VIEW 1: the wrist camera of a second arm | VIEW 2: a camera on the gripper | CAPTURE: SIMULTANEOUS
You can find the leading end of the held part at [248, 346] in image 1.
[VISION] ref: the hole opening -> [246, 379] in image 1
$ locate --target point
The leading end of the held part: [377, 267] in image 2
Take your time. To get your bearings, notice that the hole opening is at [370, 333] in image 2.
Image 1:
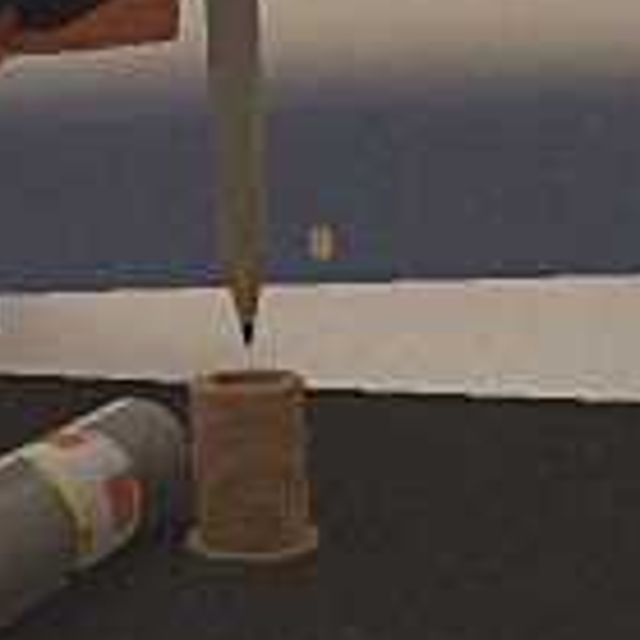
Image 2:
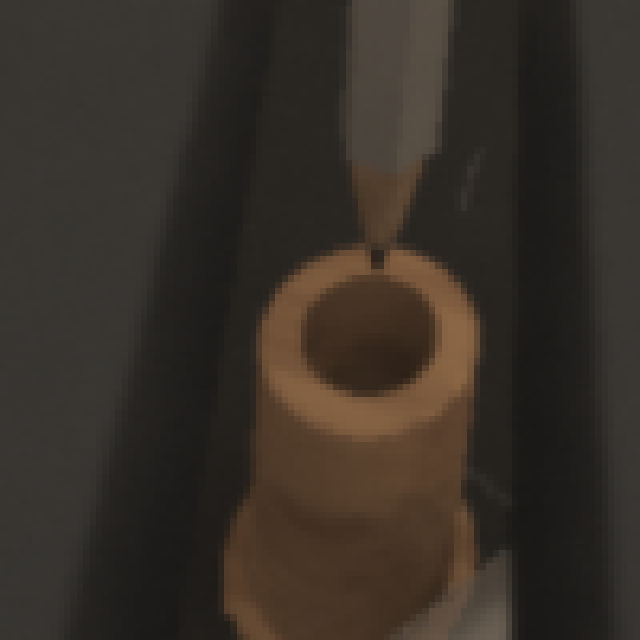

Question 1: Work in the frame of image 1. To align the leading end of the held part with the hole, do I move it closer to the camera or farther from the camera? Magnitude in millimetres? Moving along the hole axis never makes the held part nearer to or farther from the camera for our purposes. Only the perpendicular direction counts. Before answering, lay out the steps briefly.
Image 1: leading end at [248, 346], hole at [246, 379]
Image 2: leading end at [377, 267], hole at [370, 333]
Let g be the gap along the axis, d the offset away from image 1's camera, and s the offset to the right in image 1
s ≈ 0.6 mm
In image 1 it looks 5.4 mm out along the axis: 0.98 g + 0.21 d = 5.4
In image 2 it looks 4.9 mm out along the axis: 0.64 g - 0.67 d + 0.38 s = 4.9
Solving: g = 5.8 mm, d = -1.4 mm
Answer: farther, 1.4 mm
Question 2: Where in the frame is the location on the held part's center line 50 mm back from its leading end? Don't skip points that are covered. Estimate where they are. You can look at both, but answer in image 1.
[233, 39]
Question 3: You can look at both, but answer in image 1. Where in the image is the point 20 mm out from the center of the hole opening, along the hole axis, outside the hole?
[240, 259]
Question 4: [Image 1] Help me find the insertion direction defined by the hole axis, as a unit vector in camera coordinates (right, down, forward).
[0.04, 0.98, 0.18]
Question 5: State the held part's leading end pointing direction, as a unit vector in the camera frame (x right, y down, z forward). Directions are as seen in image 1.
[0.05, 0.98, 0.17]
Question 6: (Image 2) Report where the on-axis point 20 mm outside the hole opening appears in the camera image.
[385, 154]
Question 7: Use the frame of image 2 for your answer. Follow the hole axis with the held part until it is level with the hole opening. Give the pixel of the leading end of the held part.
[373, 318]
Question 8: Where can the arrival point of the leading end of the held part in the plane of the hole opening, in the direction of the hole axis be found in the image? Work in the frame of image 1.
[250, 380]
